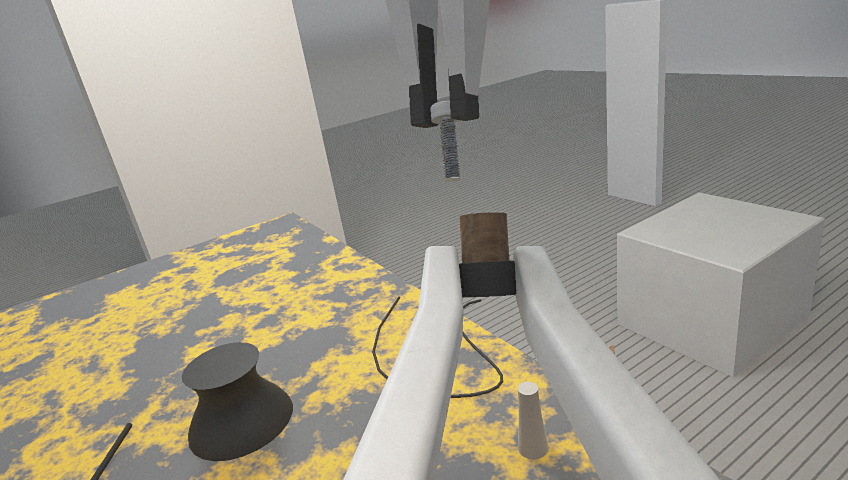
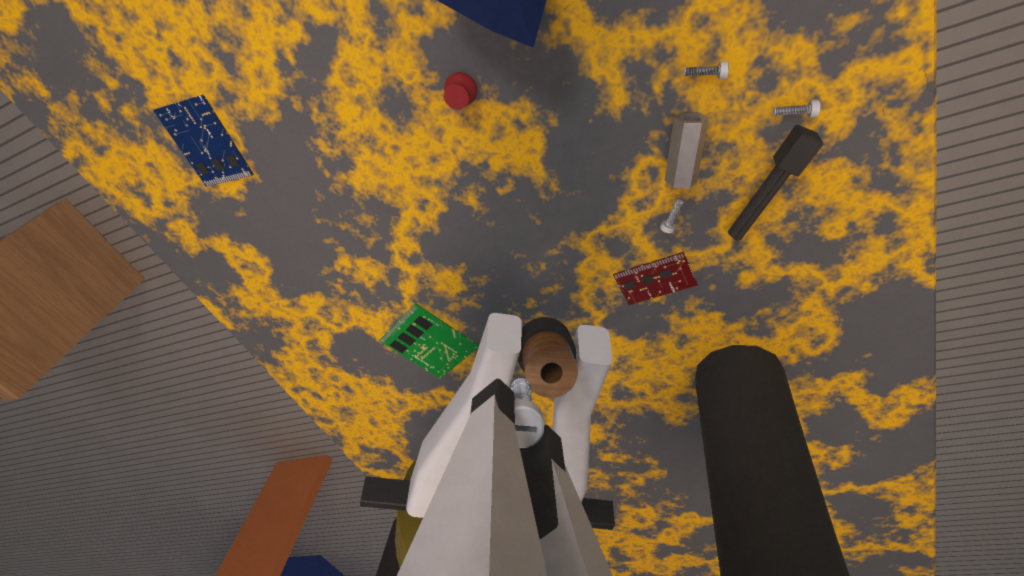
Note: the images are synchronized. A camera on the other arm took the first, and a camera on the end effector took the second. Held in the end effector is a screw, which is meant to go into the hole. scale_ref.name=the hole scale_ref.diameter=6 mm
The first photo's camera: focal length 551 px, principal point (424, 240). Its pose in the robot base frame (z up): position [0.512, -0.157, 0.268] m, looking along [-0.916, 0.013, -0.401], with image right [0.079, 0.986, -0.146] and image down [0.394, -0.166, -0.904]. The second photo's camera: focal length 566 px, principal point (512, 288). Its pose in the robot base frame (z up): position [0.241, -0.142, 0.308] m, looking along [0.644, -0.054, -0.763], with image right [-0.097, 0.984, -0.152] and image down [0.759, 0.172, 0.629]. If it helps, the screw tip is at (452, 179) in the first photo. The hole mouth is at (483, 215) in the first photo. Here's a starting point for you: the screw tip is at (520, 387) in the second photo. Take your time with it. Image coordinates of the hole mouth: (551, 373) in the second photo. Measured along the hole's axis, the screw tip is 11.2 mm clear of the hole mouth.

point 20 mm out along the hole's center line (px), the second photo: (559, 404)
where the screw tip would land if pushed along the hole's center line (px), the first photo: (454, 216)
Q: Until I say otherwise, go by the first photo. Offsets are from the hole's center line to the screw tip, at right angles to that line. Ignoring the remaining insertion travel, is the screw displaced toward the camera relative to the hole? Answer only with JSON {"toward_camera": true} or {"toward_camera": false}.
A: {"toward_camera": true}
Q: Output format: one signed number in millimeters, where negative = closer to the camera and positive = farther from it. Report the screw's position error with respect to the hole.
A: -1.3
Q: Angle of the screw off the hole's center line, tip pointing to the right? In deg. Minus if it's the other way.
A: 2
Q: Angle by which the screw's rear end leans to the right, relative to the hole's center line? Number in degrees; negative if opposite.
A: -2
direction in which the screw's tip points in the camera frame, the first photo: [0.09, 0.99, -0.10]
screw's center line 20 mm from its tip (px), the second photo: (521, 421)
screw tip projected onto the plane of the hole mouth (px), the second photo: (519, 370)
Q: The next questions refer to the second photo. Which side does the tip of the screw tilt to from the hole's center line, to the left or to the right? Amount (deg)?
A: right, 2°
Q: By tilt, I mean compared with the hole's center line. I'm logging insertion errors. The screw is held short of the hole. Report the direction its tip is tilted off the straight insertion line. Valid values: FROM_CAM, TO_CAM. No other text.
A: FROM_CAM
